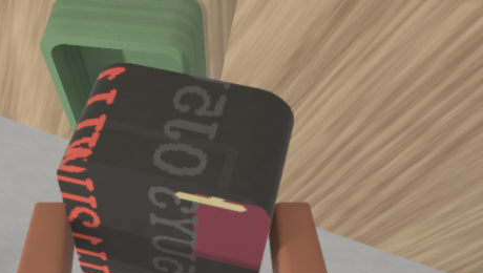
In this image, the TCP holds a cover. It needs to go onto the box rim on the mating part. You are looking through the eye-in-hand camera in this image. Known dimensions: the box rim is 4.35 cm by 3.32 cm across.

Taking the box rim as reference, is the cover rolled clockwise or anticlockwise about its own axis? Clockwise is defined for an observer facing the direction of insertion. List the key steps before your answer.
Across its leading end, its midline runs from (106, 138) to (281, 176)
Matched to the box rim, that would run from (106, 142) to (282, 172)
So it's rolled about 4° clockwise
=> Clockwise
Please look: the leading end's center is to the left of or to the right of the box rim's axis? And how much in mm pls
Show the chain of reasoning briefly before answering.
Leading end at (192, 157), box rim at (125, 104)
Gap along the axis ≈ 17.5 mm
Pushed straight on, it lands at (207, 90)
Its miss has a component of 75.4 px to the right
Scale that way ≈ 4.38 px/mm
Offset = 75.4 / 4.38 = 17.2 mm
=> 17.2 mm right
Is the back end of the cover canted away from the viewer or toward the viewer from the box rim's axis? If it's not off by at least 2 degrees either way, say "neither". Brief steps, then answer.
If it were straight, the cover would be seen about 58° from end-on
It's seen about 54° from end-on
Its back end leans 58 - 54 = 4° toward the viewer, so its leading end points away from the viewer
=> Toward
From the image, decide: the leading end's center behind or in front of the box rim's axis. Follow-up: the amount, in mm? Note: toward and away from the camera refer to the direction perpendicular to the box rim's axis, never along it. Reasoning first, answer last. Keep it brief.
Leading end at (192, 157), box rim at (125, 104)
Gap along the axis ≈ 17.5 mm
Pushed straight on, it lands at (207, 90)
Its miss has a component of 34.6 px toward the viewer
Scale that way ≈ 2.62 px/mm
Offset = 34.6 / 2.62 = 13.2 mm
=> 13.2 mm in front
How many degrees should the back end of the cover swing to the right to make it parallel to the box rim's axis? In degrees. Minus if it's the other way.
4
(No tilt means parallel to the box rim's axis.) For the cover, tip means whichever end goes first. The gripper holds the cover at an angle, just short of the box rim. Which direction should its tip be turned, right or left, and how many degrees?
Left, 4 degrees
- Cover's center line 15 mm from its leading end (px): (173, 215)
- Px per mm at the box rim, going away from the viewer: 2.4
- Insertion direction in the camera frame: [0.20, -0.90, 0.40]
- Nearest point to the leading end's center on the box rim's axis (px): (108, 167)
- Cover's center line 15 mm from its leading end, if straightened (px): (178, 219)
